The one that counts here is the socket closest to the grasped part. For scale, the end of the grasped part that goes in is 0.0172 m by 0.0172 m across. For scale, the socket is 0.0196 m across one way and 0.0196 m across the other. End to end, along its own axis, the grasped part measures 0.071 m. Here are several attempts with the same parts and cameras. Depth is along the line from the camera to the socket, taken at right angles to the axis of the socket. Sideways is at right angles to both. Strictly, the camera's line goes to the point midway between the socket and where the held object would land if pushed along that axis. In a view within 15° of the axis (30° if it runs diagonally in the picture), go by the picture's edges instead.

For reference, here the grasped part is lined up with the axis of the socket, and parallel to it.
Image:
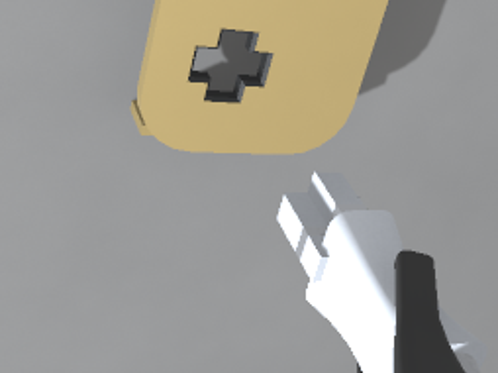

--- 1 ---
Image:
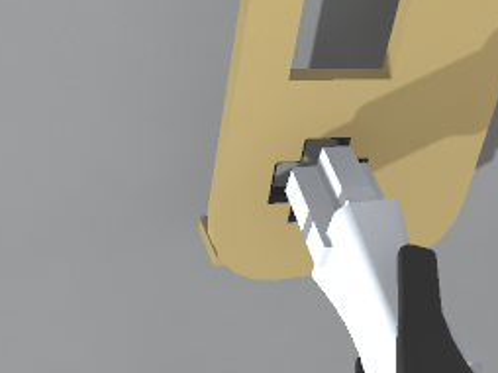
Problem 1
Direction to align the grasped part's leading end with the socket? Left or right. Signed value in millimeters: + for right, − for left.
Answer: -1.9

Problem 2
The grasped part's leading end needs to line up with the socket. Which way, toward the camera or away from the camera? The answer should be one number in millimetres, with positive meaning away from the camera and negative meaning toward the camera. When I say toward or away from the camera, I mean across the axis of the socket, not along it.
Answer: +3.6

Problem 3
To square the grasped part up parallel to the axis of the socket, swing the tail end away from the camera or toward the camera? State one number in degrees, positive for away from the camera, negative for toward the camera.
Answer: -9

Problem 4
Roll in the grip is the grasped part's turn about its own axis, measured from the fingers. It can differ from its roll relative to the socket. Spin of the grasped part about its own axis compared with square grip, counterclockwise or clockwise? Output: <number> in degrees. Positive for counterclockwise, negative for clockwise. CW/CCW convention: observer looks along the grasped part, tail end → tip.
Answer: +6
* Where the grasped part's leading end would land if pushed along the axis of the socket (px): (319, 165)
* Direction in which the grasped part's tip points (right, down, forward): [-0.38, -0.69, 0.62]
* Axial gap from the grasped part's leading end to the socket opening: 3.6 mm
